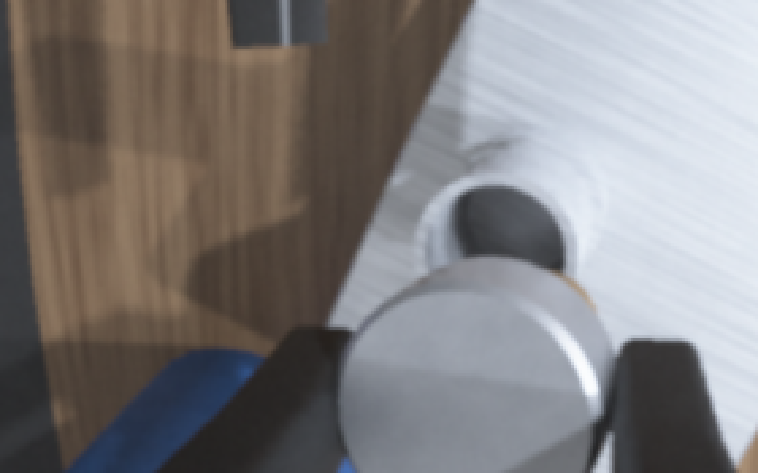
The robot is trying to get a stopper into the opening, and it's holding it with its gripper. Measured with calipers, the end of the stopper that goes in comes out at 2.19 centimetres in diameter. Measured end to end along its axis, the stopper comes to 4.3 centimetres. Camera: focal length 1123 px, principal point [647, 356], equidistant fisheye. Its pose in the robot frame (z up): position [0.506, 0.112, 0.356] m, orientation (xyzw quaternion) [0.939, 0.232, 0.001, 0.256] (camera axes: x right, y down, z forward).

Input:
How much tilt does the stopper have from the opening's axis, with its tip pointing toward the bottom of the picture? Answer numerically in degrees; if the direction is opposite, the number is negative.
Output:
1
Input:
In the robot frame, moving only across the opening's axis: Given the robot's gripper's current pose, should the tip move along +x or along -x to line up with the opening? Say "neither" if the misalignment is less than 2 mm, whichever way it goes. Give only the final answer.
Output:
-x
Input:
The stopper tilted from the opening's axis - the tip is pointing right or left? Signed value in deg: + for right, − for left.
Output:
6
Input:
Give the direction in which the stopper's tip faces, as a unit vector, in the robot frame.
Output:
[0.10, -0.21, -0.97]
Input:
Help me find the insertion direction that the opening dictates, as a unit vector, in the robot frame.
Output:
[0.00, -0.25, -0.97]
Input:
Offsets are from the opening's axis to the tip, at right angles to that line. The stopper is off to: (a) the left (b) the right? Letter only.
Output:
b
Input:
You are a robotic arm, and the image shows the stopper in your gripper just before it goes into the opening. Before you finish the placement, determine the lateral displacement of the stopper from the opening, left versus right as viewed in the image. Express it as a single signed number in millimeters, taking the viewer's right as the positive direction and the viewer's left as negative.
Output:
+8 mm
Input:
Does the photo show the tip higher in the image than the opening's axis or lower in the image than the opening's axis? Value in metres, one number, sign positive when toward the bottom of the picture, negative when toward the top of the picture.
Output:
0.008
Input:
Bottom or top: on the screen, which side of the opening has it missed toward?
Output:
bottom
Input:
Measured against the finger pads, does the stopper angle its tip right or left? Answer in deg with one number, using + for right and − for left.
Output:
6
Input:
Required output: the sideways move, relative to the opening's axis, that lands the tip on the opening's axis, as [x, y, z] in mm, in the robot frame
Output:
[-11.1, 3.1, -0.8]
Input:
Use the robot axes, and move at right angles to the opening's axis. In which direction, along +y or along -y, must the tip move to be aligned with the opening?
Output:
+y
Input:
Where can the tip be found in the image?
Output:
[542, 326]
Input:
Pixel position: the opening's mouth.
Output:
[495, 255]
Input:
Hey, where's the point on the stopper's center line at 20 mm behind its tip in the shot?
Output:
[510, 363]
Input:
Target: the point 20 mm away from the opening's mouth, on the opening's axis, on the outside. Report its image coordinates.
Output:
[475, 282]
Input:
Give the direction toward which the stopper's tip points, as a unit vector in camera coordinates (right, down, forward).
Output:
[0.12, -0.26, 0.96]
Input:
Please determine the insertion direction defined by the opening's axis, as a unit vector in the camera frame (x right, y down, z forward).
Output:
[0.01, -0.28, 0.96]
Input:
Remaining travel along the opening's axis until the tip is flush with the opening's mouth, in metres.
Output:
Can't tell exactly when looking along the axis: about 0.009 to 0.027 m. A side view would help.
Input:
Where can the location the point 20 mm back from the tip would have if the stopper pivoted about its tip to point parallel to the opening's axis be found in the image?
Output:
[527, 365]
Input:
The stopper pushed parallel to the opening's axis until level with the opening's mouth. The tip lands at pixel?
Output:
[550, 304]
